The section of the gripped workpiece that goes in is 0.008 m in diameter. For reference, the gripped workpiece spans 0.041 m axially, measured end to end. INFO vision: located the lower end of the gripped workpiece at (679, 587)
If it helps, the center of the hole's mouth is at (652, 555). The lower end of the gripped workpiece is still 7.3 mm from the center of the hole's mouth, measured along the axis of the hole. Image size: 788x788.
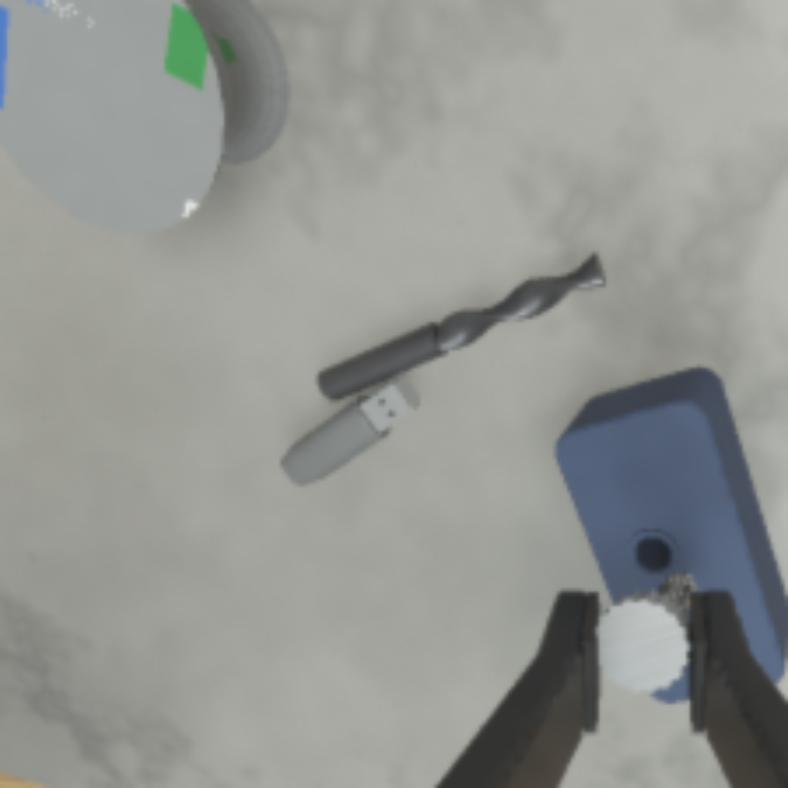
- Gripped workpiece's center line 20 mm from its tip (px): (662, 614)
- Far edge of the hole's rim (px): (647, 570)
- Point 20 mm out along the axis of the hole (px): (635, 595)
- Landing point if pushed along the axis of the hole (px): (685, 573)
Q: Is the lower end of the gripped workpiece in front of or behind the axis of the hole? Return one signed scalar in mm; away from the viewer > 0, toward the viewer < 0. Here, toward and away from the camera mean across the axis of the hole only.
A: 1.3
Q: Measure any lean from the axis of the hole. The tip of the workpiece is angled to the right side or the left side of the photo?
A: It is angled to the right side.
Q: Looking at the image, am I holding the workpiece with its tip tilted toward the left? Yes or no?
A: No
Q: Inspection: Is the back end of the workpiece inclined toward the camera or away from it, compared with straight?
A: The back end is inclined 11° toward the camera.
